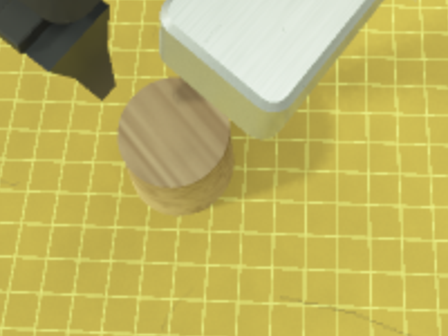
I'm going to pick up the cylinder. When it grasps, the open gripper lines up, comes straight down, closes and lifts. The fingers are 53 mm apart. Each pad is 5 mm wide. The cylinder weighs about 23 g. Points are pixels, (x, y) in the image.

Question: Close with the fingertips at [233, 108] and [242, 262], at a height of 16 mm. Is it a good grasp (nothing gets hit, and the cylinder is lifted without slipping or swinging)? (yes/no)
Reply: no
